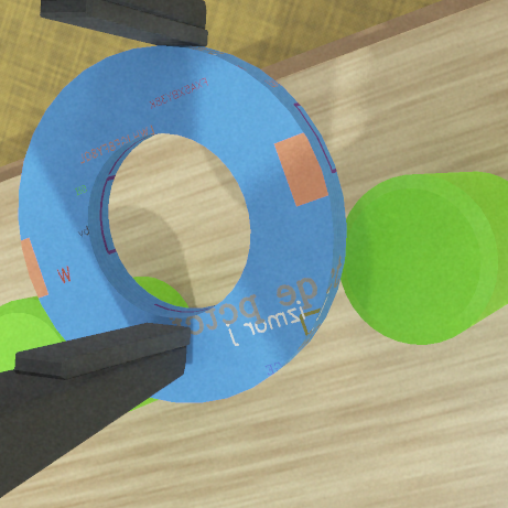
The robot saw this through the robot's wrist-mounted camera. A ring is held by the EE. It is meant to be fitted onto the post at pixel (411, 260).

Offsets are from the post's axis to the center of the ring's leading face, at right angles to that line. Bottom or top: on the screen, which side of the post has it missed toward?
top

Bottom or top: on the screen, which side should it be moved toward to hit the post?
bottom

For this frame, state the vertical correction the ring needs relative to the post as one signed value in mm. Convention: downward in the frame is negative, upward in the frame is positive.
-11.4 mm

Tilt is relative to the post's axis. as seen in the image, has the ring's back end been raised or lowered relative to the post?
it's been lowered.

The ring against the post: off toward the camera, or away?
away

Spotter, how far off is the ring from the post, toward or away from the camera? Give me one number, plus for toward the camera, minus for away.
-27.3 mm

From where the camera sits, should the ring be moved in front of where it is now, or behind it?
in front
